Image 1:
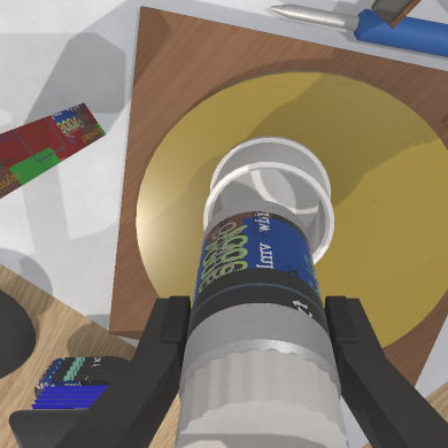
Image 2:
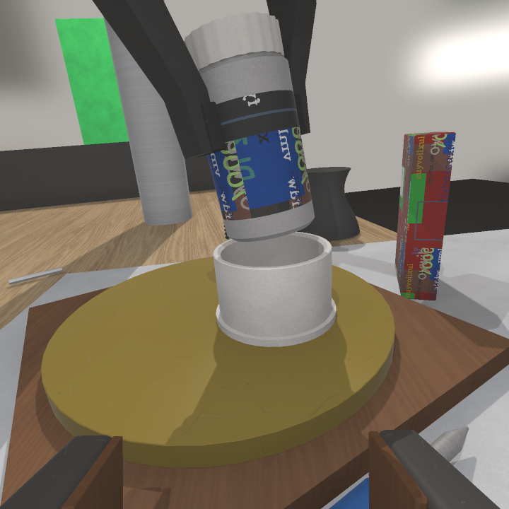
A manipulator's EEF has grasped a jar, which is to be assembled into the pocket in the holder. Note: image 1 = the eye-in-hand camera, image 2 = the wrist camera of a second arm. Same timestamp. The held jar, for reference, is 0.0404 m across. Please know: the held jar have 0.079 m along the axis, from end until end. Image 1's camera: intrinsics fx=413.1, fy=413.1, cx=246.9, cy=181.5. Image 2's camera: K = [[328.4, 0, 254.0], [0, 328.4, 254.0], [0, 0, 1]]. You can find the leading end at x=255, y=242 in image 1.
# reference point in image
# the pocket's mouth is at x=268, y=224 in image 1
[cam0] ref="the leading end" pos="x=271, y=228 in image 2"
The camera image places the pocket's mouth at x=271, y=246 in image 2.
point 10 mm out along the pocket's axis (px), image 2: x=270, y=224
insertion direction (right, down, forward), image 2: [0.07, 0.94, 0.33]
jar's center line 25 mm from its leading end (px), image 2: x=259, y=174
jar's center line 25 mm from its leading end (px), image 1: x=256, y=286
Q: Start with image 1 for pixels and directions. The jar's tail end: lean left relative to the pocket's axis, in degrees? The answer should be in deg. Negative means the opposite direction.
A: -5
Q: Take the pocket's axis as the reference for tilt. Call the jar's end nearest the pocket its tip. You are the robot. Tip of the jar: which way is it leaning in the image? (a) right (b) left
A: b
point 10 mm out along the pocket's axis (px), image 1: x=267, y=236
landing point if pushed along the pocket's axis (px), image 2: x=272, y=242
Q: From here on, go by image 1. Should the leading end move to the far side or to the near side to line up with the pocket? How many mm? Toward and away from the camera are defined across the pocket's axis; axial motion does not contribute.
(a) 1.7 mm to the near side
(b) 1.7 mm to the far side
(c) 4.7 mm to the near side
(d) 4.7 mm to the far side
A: c
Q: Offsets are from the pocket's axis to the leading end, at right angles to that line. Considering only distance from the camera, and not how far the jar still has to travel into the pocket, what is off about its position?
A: It is too far from the camera
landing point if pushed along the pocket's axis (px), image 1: x=256, y=234
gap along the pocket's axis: 6.4 mm
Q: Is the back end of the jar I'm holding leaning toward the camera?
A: No.
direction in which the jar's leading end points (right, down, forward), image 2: [0.22, 0.94, 0.28]
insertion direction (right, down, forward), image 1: [0.08, -0.35, 0.94]
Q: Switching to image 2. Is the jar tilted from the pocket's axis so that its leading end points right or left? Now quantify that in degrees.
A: 8 degrees right
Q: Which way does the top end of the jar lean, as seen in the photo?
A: Left
